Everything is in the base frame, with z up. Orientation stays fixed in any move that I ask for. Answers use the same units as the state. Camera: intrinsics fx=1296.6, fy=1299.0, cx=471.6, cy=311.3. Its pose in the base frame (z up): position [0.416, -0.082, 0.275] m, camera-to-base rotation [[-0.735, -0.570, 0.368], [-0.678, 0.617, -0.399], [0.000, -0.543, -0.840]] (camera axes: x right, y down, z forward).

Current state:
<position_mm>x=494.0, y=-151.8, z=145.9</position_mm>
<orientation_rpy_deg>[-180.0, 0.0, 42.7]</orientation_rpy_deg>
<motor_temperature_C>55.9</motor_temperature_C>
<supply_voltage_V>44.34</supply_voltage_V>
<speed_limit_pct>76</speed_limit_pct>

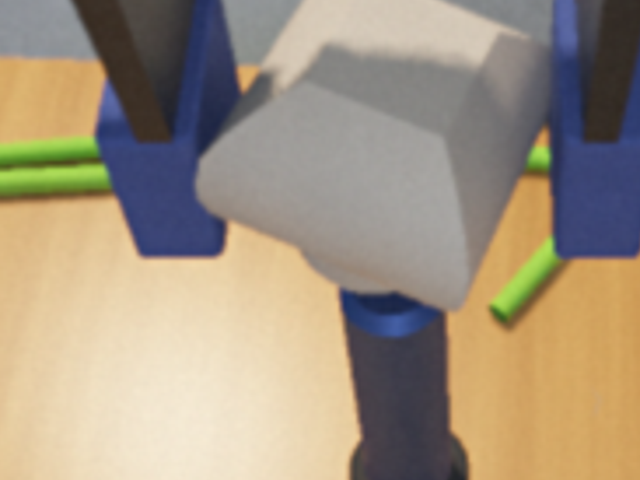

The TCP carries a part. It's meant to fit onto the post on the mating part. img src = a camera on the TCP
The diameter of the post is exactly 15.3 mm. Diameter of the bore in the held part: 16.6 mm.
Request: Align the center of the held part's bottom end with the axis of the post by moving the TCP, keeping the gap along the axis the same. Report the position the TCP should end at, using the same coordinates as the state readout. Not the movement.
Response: x=490.1, y=-152.1, z=145.9
